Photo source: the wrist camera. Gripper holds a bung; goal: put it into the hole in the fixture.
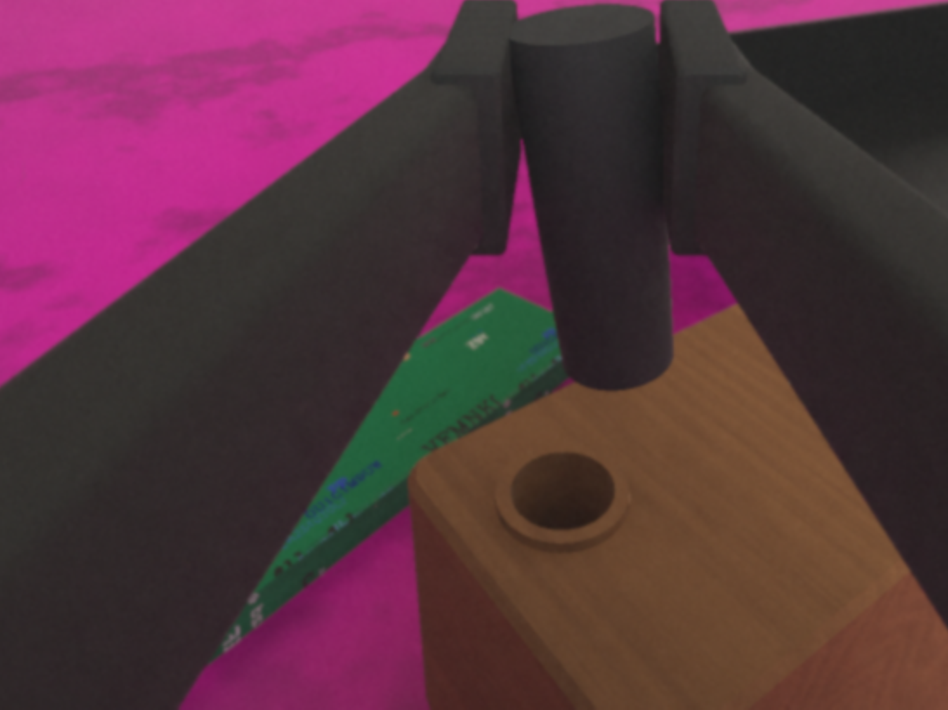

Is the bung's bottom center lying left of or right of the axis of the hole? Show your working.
Bottom at (617, 355), hole at (562, 489)
Gap along the axis ≈ 29.9 mm
Pushed straight in, it lands at (615, 568)
Its miss has a component of 52.2 px right
Scale that way ≈ 8.02 px/mm
Offset = 52.2 / 8.02 = 6.5 mm
Answer: right

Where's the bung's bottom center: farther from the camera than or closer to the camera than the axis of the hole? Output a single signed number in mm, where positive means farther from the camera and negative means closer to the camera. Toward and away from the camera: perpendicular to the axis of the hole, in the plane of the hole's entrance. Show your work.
Bottom at (617, 355), hole at (562, 489)
Gap along the axis ≈ 29.9 mm
Pushed straight in, it lands at (615, 568)
Its miss has a component of 78.9 px closer to the camera
Scale that way ≈ 6.33 px/mm
Offset = 78.9 / 6.33 = 12.5 mm
Answer: -12.5

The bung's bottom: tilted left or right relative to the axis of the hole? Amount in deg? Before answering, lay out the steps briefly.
Bottom at (617, 355)
30 mm back along its center line: (587, 92)
If it were straight, that would be at (621, 93)
The difference has a component of 33.4 px left
At about 10.34 px/mm, that's 33.4 / 10.34 = 3.2 mm
Its back end leans asin(3.2 / 30) = 6° that way, so its bottom points right
Answer: 6° right

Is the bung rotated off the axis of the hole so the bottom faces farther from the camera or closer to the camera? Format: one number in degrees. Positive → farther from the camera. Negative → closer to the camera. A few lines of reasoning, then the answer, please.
If it were straight, the bung would be seen about 54° from end-on
It's seen about 55° from end-on
Its back end leans 55 - 54 = 1° farther from the camera, so its bottom points closer to the camera
Answer: -1
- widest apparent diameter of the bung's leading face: 112 px
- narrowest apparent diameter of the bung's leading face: 67 px
